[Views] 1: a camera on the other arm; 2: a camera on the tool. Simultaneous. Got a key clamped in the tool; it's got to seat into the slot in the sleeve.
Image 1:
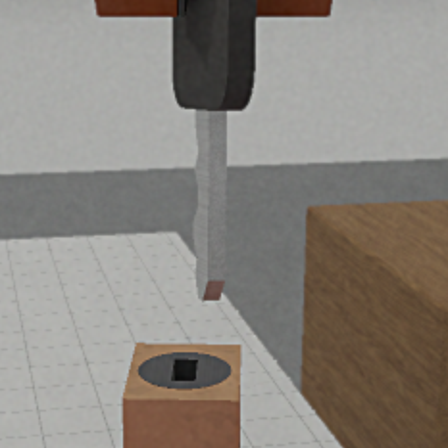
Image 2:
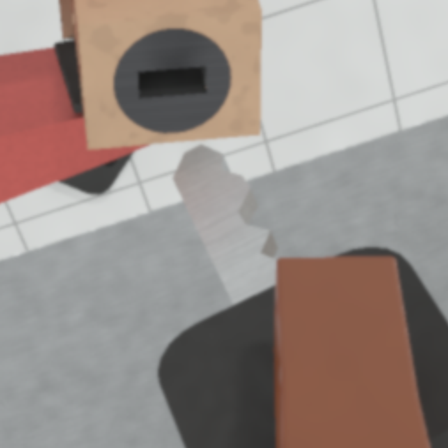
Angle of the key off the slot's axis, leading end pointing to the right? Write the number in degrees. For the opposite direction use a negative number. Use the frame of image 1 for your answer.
0
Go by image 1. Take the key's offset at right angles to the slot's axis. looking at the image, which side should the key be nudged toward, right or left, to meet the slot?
left
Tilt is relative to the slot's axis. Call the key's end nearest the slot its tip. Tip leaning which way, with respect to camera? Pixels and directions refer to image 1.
Toward the camera.
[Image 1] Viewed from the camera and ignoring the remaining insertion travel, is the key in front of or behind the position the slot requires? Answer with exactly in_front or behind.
behind
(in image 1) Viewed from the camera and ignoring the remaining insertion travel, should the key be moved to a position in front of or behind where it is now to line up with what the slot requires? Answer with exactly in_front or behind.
in_front
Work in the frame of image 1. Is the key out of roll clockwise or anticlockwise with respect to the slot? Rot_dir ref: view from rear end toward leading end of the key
Anticlockwise
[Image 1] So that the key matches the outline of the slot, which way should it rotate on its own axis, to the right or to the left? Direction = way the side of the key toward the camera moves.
Left
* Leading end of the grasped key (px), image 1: [208, 299]
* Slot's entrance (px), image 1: [184, 370]
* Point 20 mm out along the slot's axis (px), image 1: [183, 223]
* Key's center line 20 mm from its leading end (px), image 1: [210, 144]
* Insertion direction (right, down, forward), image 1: [0.01, 0.94, 0.35]
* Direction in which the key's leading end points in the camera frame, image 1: [0.00, 0.98, 0.19]
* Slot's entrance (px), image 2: [172, 82]
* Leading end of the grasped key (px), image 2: [196, 156]
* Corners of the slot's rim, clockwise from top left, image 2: [137, 71], [206, 65], [206, 92], [138, 98]
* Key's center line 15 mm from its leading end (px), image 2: [240, 242]
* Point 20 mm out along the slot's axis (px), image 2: [194, 192]
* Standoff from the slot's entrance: 9.5 mm
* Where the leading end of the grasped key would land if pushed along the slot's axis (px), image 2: [186, 107]
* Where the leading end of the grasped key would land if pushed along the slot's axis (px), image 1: [208, 366]
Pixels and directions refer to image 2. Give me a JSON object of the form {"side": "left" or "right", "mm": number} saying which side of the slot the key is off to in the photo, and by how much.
{"side": "right", "mm": 0.9}
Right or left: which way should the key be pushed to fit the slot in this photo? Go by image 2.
It should be pushed to the left.
